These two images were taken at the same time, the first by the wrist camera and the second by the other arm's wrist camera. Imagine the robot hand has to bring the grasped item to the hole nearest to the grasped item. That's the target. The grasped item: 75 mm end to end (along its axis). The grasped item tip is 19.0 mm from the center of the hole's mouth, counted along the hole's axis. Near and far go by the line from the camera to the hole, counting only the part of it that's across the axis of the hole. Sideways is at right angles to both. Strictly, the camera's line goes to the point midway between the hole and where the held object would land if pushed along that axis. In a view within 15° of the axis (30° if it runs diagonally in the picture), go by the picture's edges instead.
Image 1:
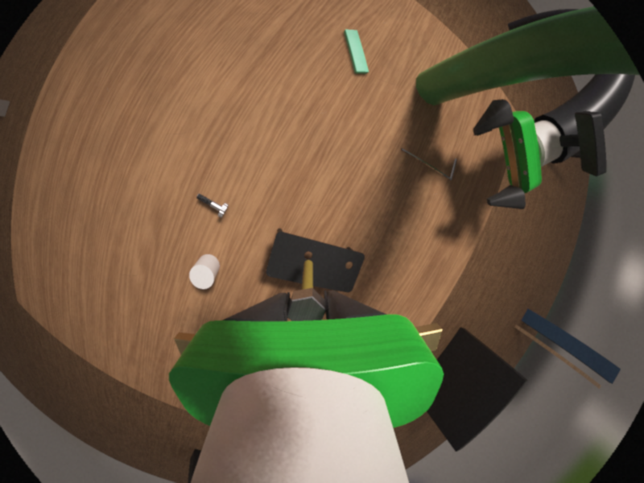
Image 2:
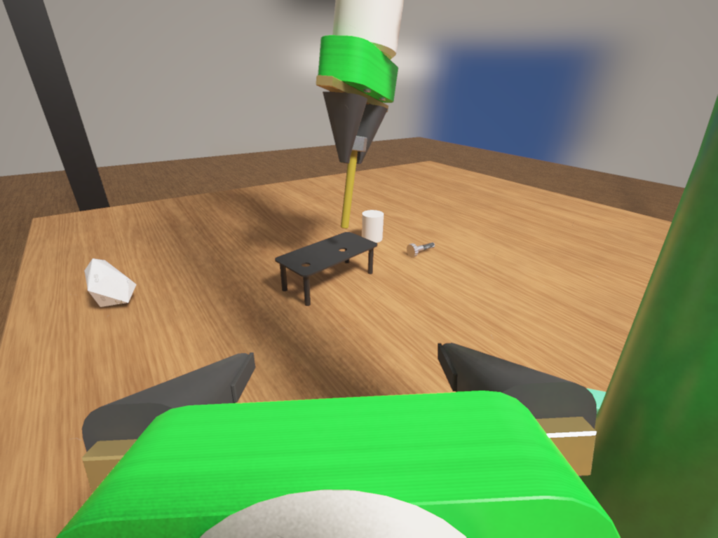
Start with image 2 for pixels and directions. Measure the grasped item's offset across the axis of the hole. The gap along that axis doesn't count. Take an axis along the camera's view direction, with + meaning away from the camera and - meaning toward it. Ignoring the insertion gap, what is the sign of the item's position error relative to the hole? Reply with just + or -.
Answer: +
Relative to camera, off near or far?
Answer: Far
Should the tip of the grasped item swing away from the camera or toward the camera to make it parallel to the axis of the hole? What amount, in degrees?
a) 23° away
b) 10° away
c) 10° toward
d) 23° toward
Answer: b
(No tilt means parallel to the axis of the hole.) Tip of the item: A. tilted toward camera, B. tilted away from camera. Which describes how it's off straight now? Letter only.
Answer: A
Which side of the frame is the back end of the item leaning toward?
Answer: Right
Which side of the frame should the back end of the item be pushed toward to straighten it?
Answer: Left
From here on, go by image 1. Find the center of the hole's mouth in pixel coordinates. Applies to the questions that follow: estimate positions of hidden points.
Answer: (308, 255)
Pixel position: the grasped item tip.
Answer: (308, 263)
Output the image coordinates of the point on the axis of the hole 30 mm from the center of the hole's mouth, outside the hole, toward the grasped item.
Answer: (315, 268)
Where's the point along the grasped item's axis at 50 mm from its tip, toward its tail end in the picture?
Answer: (307, 291)
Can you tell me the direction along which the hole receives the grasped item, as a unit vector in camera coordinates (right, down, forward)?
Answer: [-0.21, -0.26, 0.94]
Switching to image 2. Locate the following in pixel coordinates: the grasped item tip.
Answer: (344, 227)
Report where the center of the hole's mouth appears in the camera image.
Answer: (342, 249)
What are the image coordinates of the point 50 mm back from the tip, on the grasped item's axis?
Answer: (351, 168)
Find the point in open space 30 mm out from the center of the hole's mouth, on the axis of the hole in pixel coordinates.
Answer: (342, 217)
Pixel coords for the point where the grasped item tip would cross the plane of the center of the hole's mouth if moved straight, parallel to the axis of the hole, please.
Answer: (344, 247)
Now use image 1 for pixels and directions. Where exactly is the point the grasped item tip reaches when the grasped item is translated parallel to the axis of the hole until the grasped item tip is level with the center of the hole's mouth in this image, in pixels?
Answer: (304, 256)
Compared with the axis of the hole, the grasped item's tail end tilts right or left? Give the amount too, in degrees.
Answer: left, 10°
